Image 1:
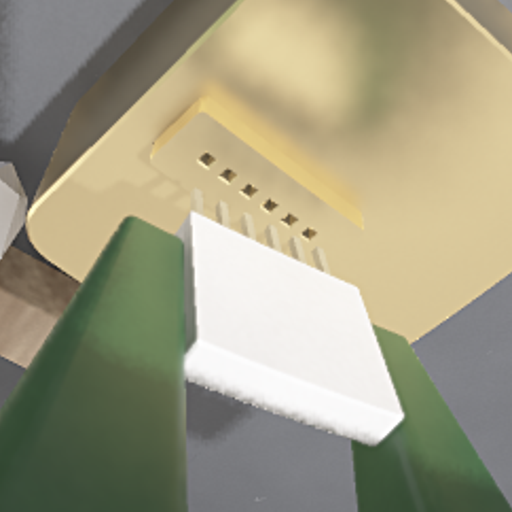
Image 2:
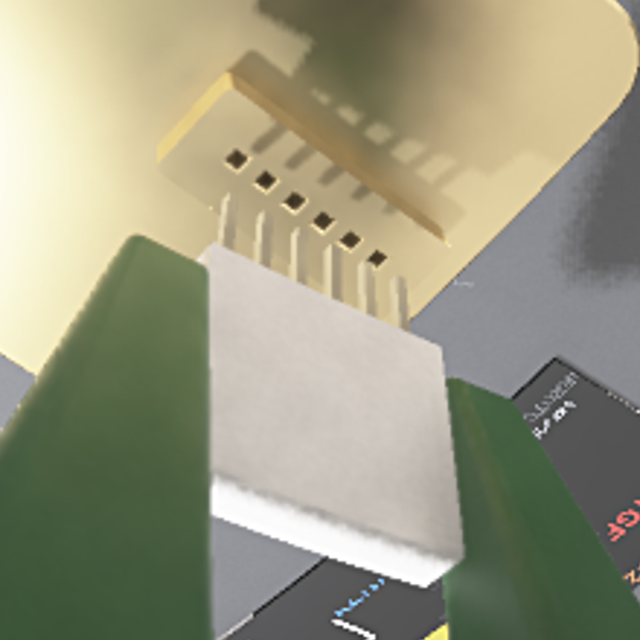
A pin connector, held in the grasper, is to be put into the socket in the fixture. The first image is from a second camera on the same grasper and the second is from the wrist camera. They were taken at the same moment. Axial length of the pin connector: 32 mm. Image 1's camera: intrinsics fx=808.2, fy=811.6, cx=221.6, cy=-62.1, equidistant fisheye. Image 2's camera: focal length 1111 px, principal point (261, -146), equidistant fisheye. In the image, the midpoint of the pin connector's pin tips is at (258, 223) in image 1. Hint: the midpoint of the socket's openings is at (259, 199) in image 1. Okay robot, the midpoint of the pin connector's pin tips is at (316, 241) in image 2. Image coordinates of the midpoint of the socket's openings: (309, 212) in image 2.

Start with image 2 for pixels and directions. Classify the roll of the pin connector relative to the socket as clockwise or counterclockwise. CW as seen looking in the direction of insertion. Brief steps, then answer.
Across its tip, its midline runs from (225, 196) to (402, 282)
Matched to the socket, that would run from (236, 185) to (391, 292)
So it's rolled about 10° counterclockwise
Final answer: Counterclockwise

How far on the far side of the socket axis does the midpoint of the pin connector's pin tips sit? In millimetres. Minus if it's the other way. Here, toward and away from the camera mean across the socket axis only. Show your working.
Image 2: tip at (316, 241), socket at (309, 212)
Image 1: tip at (258, 223), socket at (259, 199)
Let g be the gap along the axis, d the offset away from image 2's camera, and s the offset to the right in image 2
s ≈ 0.0 mm
In image 2 it looks 2.6 mm out along the axis: 0.51 g + 0.86 d = 2.6
In image 1 it looks 2.9 mm out along the axis: 0.62 g - 0.76 d + 0.19 s = 2.9
Solving: g = 4.9 mm, d = 0.1 mm
Final answer: +0.1

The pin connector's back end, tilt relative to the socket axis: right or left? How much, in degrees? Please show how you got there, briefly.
Tip at (316, 241)
30 mm back along its center line: (313, 513)
If it were straight, that would be at (374, 468)
The difference has a component of 71.8 px left
At about 15.15 px/mm, that's 71.8 / 15.15 = 4.7 mm
Its back end leans asin(4.7 / 30) = 9° that way, so its tip points right
Final answer: Left, 9 deg

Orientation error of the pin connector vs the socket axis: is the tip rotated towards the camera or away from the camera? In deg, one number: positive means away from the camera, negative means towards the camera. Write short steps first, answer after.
If it were straight, the pin connector would be seen about 32° from end-on
It's seen about 40° from end-on
Its back end leans 40 - 32 = 8° away from the camera, so its tip points towards the camera
Final answer: -8
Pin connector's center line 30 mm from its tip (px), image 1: (291, 389)
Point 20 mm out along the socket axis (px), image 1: (253, 312)
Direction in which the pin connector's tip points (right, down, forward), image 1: [-0.06, -0.19, 0.98]
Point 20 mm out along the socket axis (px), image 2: (341, 338)
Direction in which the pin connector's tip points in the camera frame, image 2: [0.04, -0.34, 0.94]
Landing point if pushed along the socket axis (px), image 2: (309, 214)
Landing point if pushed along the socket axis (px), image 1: (259, 198)
